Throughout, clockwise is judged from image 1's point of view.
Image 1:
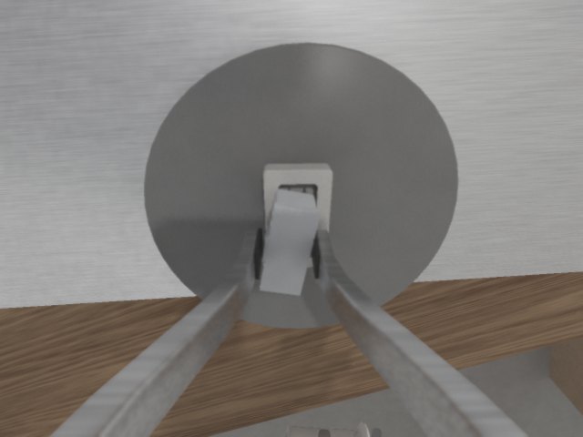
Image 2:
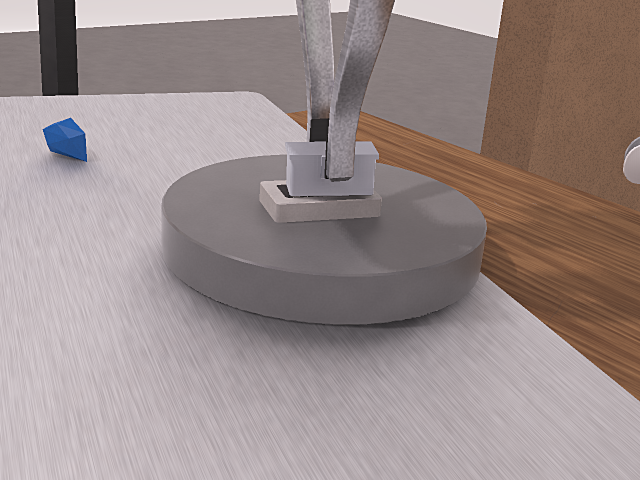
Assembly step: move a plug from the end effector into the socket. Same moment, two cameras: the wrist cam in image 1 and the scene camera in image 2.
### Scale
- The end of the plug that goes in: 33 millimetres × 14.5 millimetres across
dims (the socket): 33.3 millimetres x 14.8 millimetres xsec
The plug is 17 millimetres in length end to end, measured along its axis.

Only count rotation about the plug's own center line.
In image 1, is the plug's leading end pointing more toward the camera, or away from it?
away
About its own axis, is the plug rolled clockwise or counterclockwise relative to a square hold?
clockwise
